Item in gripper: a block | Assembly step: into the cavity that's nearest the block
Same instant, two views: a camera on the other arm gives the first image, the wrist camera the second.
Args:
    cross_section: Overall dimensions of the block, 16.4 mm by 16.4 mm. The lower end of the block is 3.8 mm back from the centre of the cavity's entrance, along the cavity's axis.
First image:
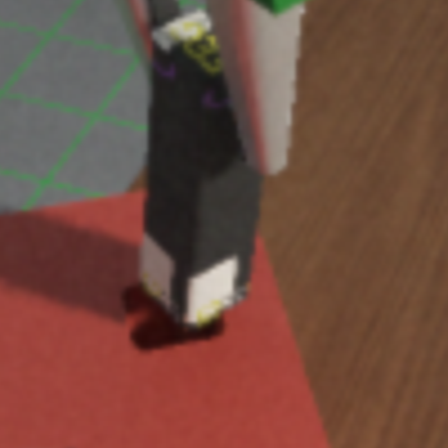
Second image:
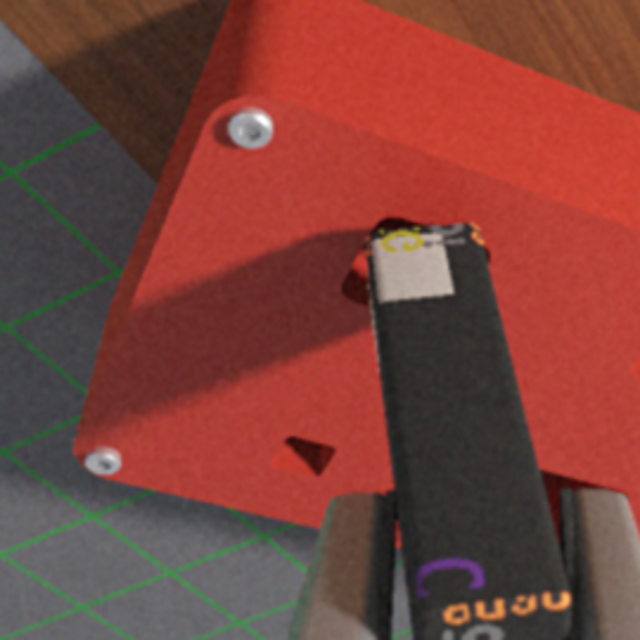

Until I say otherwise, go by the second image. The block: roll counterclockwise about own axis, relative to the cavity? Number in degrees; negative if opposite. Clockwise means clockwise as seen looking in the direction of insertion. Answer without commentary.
26.3
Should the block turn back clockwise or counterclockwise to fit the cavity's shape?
clockwise
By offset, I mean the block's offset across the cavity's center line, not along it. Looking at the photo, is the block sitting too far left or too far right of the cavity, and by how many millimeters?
Too far right, 1 mm
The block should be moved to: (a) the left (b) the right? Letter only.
a
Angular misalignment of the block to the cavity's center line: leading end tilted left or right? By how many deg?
6.2 degrees left
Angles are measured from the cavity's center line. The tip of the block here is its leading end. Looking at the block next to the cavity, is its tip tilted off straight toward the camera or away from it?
Its tip is tilted off away from the camera.
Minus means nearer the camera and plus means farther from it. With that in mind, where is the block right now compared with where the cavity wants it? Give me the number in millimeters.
-5 mm
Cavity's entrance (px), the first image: (173, 310)
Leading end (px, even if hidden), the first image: (194, 290)
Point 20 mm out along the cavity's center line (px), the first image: (166, 238)
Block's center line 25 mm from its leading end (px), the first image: (202, 202)
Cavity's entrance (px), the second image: (415, 273)
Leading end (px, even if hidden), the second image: (423, 267)
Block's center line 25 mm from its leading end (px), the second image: (446, 388)
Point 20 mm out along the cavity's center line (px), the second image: (415, 372)
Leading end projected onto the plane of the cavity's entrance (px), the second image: (423, 250)
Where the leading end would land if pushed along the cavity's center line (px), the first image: (196, 303)
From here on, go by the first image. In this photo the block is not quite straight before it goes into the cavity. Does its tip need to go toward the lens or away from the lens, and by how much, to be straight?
Toward the lens, 3.5°
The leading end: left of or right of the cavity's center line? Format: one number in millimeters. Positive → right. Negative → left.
5
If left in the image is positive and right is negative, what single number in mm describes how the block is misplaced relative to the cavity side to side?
-5 mm
